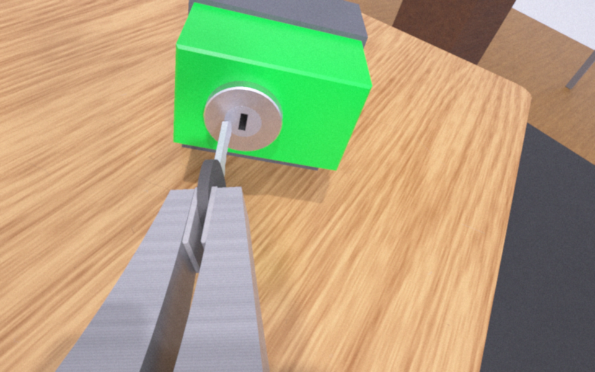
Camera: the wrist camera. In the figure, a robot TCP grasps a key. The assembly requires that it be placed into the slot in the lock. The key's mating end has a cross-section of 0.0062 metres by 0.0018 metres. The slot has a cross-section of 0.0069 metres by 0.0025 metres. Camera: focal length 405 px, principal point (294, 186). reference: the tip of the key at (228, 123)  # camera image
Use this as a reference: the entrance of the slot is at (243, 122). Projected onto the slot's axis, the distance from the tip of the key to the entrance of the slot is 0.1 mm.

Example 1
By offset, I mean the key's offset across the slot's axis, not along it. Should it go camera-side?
Yes.
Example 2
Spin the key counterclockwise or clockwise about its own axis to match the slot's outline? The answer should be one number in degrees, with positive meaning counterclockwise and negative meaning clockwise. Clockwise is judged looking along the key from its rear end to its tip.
-17
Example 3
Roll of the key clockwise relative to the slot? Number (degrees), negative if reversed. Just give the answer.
-17
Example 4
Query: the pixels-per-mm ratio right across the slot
3.1
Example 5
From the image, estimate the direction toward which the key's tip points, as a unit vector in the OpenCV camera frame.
[0.00, -0.71, 0.70]
